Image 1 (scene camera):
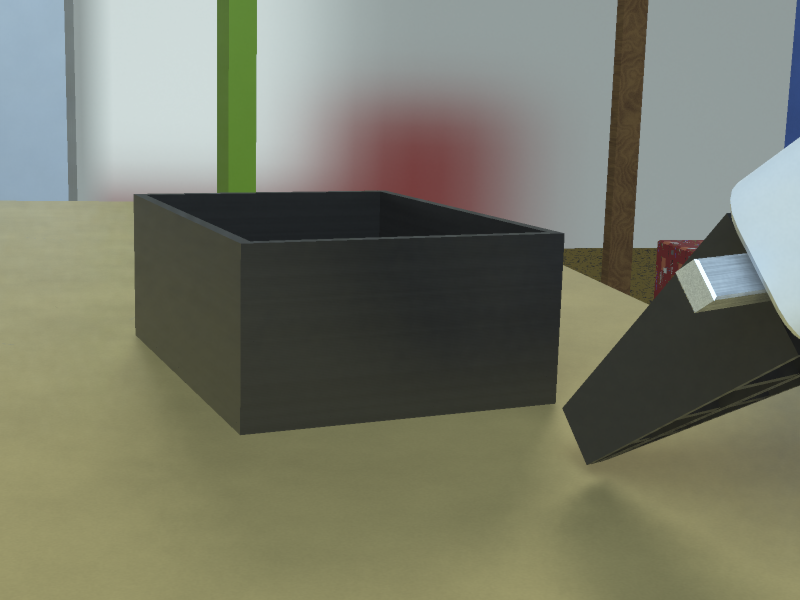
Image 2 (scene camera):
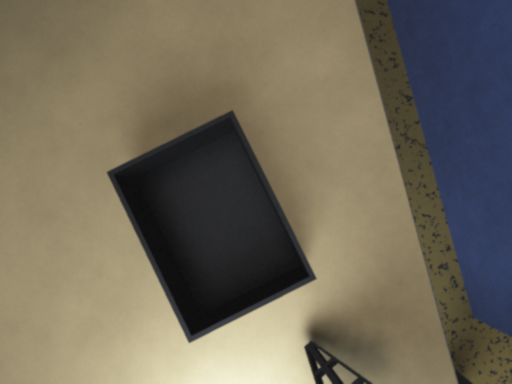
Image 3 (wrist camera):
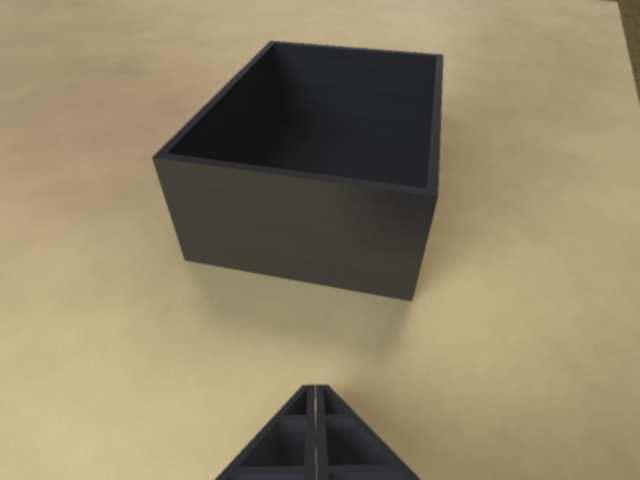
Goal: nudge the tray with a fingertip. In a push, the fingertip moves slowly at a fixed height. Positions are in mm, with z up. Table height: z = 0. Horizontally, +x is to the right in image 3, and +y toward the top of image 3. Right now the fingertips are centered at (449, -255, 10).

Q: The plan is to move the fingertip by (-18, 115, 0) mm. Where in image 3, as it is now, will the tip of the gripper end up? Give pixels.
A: (283, 196)

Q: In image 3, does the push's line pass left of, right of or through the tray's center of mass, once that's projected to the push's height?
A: Left of it

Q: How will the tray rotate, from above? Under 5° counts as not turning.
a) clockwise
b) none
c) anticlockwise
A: a

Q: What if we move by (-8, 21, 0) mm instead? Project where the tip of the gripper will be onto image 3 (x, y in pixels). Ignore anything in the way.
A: (294, 351)

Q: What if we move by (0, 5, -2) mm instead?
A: (315, 398)

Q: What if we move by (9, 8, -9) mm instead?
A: (341, 398)

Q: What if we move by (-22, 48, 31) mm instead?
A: (254, 240)
